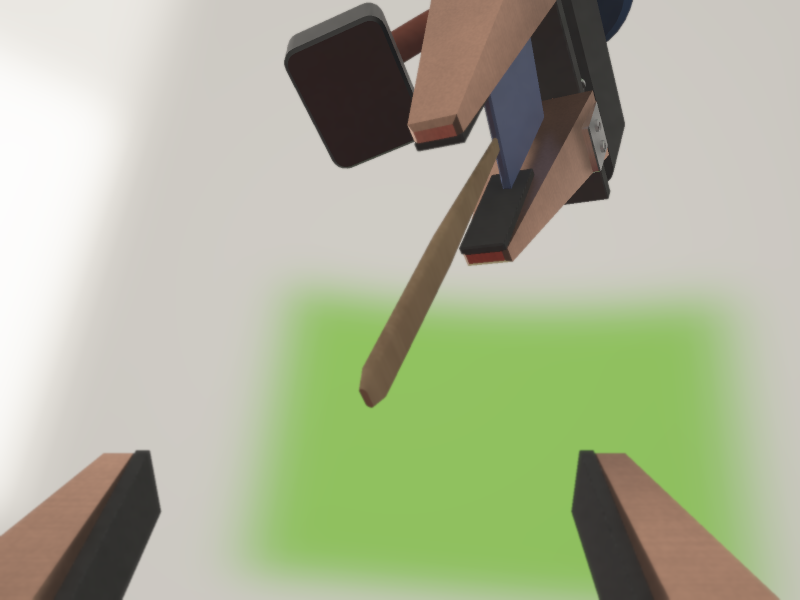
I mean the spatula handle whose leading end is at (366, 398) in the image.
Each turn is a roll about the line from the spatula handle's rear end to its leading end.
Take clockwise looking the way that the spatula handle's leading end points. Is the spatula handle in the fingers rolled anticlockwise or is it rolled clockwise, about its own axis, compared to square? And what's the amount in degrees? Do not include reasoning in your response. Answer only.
anticlockwise, 6.9°
